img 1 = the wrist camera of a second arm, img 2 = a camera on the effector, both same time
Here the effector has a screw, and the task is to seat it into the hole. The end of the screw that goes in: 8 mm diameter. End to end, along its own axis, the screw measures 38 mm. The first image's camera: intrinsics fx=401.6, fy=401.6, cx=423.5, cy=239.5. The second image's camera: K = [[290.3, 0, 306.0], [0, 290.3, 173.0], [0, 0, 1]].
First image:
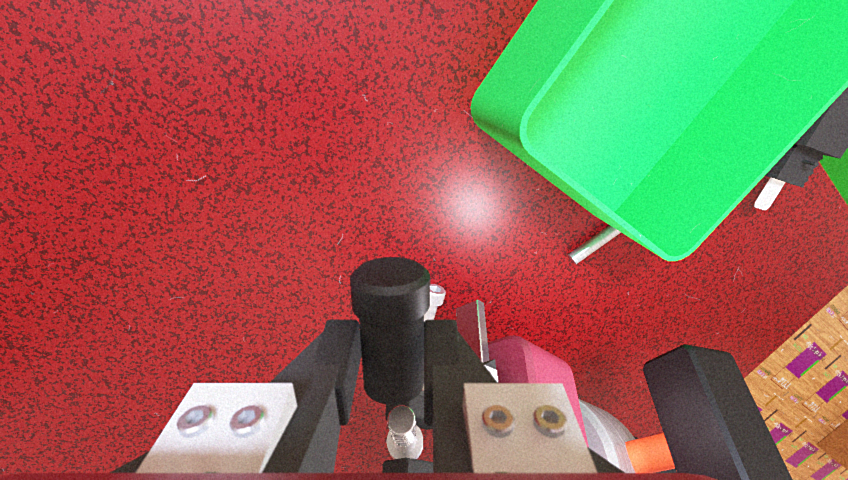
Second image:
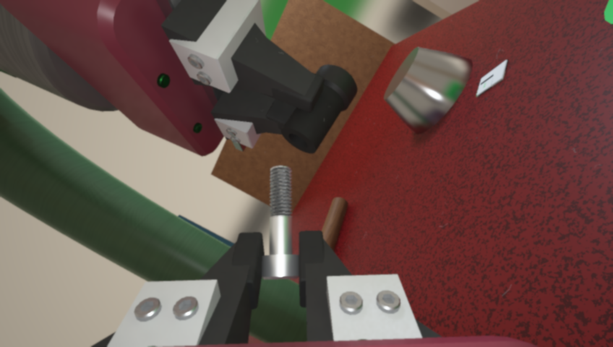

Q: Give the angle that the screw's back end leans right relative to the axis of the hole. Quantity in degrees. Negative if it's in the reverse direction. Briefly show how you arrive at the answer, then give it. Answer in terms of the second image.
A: Leading end at [280, 169]
30 mm back along its center line: [280, 253]
If it were straight, that would be at [233, 241]
The difference has a component of 46.1 px right
At about 2.98 px/mm, that's 46.1 / 2.98 = 15.5 mm
Its back end leans asin(15.5 / 30) = 31° that way, so its leading end points left
So: +31
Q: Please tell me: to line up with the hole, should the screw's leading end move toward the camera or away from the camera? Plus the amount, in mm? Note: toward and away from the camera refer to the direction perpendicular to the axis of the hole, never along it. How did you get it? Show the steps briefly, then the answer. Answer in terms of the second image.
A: The second image: leading end at [280, 169], hole at [298, 141]
The first image: leading end at [401, 419], hole at [393, 382]
Let g be the gap along the axis, d the offset away from the second image's camera, and s the offset to the right in the second image
s ≈ 0.4 mm
In the second image it looks 12.1 mm out along the axis: 0.93 g + 0.36 d = 12.1
In the first image it looks 1.7 mm across the axis (right is positive): -0.99 d - 0.17 s = 1.7
Solving: g = 13.7 mm, d = -1.8 mm
So: Away, 1.8 mm
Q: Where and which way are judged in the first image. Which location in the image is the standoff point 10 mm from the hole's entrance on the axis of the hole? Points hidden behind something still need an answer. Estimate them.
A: [394, 411]
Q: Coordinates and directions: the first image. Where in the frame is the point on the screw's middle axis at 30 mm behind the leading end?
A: [404, 440]
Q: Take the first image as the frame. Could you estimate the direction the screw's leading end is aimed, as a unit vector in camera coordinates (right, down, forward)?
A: [0.01, -0.59, -0.81]
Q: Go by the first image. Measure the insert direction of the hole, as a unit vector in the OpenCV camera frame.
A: [0.00, -0.93, -0.37]
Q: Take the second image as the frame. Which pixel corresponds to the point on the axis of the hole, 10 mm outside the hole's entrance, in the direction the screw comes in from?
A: [284, 161]
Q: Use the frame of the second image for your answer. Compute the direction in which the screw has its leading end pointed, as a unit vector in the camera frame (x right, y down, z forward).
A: [-0.03, -0.94, 0.33]
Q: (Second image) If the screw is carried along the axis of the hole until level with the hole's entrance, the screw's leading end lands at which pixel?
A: [300, 140]
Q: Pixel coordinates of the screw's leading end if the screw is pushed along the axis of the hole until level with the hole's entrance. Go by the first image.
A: [400, 380]
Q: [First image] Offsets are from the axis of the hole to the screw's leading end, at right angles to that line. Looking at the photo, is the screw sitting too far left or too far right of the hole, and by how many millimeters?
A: Too far right, 1.7 mm
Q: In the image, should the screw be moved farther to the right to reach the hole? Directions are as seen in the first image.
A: No
